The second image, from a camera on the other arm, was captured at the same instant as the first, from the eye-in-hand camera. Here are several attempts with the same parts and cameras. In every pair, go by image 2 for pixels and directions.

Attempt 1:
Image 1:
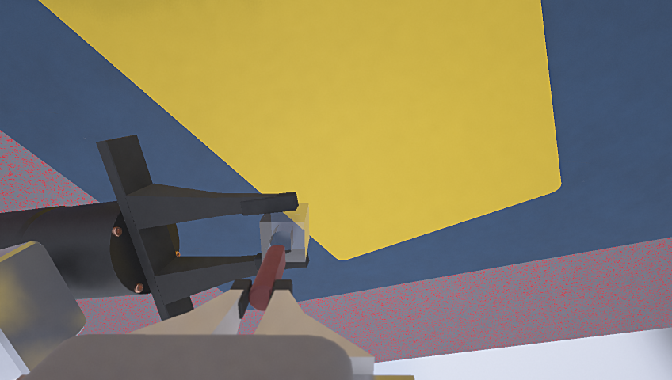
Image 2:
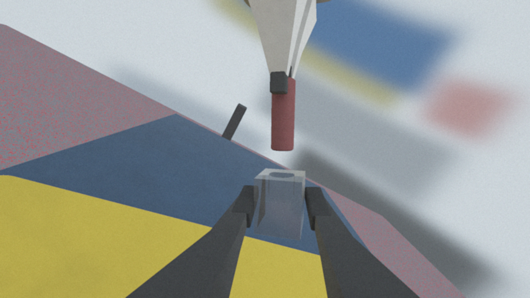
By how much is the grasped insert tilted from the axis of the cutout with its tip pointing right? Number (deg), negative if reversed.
0

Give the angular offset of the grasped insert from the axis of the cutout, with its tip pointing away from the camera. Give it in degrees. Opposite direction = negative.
0

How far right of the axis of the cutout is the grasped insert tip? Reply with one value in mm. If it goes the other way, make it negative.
0.0

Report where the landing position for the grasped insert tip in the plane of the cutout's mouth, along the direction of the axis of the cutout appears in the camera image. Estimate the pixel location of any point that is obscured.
[281, 174]

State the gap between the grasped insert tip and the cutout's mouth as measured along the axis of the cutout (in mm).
12.6 mm

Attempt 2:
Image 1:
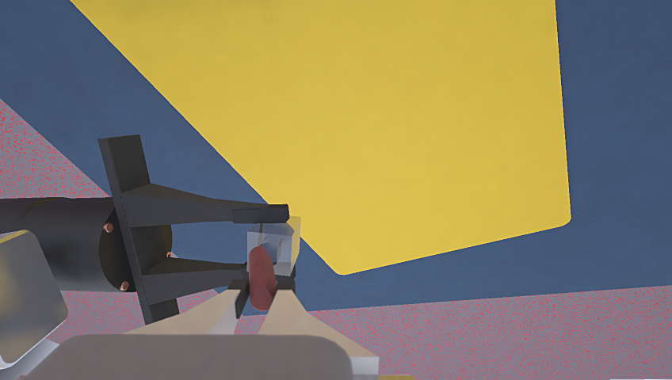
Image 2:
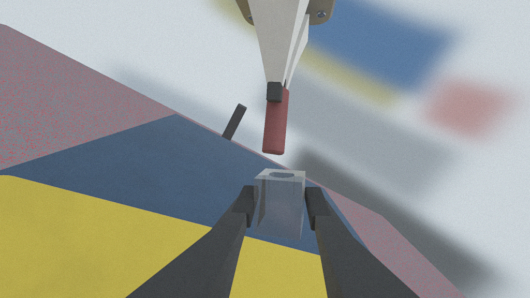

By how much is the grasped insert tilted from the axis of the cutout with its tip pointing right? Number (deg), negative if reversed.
-4

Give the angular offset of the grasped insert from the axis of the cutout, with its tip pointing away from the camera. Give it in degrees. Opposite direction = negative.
-19

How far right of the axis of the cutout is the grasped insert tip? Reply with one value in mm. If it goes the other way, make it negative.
-4.6

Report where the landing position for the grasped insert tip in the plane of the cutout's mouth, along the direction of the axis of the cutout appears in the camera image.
[272, 174]

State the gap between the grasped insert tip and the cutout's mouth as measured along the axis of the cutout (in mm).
10.7 mm

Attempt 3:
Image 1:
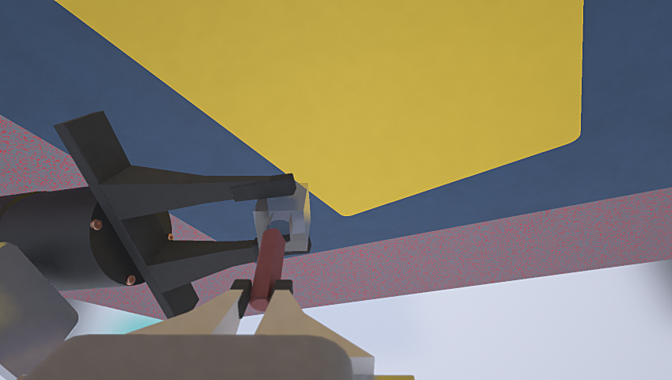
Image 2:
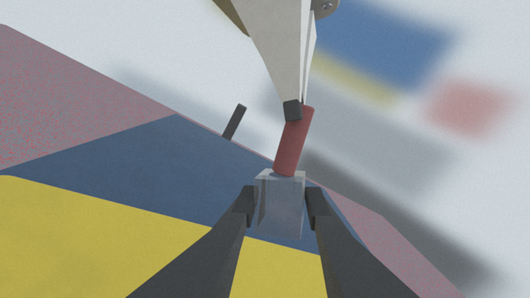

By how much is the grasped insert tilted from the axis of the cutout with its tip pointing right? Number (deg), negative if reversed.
-15

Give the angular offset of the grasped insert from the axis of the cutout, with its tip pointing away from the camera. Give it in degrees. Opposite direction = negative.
2

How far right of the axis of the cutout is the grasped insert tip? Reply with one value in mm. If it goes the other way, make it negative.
0.4

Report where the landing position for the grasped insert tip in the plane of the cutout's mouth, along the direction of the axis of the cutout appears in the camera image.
[282, 175]

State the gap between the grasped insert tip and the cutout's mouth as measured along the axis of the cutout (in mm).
1.5 mm

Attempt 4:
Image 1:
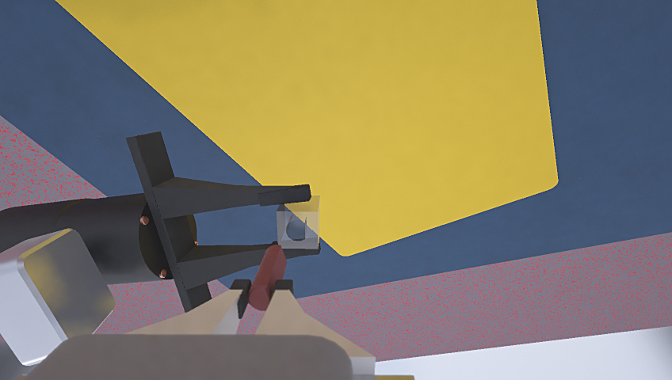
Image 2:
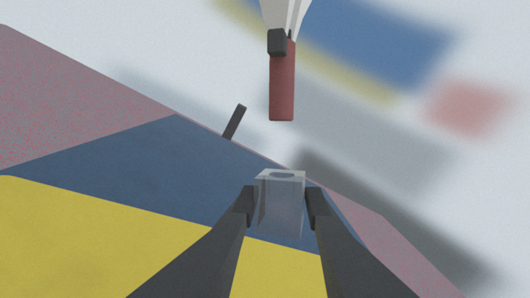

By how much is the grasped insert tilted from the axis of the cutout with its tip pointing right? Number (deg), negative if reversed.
0

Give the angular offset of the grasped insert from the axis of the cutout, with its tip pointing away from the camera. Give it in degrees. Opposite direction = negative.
0

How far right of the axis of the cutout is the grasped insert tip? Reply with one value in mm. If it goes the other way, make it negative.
-0.9

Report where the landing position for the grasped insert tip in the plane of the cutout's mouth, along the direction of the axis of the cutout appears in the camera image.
[279, 177]

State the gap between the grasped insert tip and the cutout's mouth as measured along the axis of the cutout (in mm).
26.9 mm
